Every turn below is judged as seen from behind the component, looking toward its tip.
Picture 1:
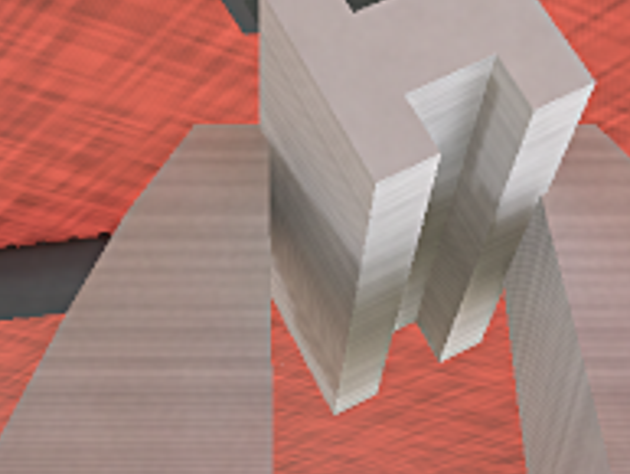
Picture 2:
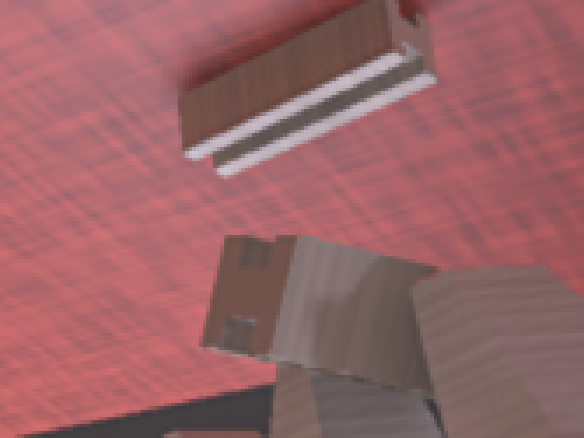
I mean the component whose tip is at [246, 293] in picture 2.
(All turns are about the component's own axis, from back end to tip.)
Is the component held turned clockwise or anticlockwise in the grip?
Anticlockwise
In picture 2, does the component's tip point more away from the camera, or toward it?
Toward
